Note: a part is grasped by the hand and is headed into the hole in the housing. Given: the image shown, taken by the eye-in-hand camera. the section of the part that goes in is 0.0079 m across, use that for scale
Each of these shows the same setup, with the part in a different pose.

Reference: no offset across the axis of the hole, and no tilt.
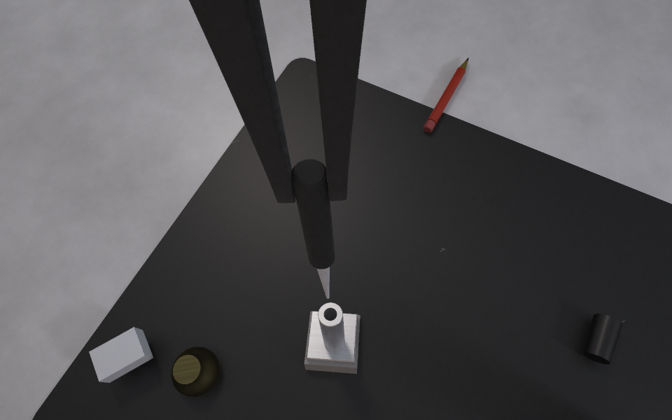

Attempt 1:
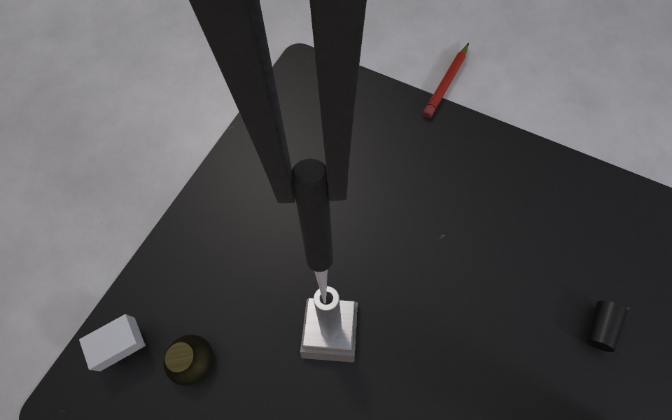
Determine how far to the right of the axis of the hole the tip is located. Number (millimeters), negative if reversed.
-1
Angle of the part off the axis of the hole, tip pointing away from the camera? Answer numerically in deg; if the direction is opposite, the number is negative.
-1
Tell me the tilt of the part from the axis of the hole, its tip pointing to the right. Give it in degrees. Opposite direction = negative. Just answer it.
-1
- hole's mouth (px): [326, 298]

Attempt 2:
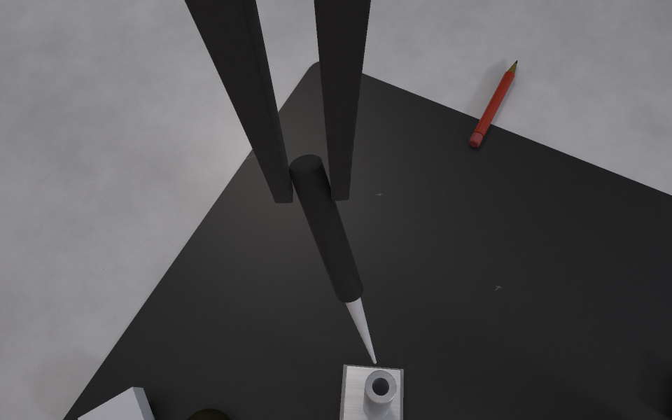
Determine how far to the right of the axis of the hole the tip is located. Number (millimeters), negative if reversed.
-2
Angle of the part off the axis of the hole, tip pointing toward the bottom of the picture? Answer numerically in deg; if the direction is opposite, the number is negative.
+21
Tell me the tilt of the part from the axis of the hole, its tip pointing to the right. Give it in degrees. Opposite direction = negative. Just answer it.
+13
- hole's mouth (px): [380, 386]

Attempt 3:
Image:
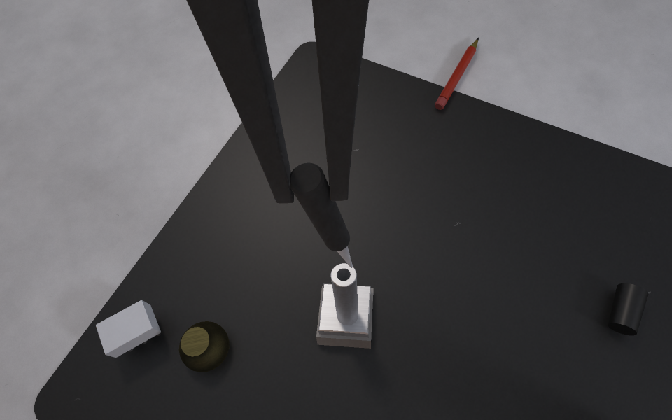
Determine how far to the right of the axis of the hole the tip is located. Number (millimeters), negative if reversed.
+5
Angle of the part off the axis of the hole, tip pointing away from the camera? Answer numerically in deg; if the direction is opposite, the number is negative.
+12
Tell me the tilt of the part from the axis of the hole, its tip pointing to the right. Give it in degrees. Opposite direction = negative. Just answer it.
+7
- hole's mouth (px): [343, 274]
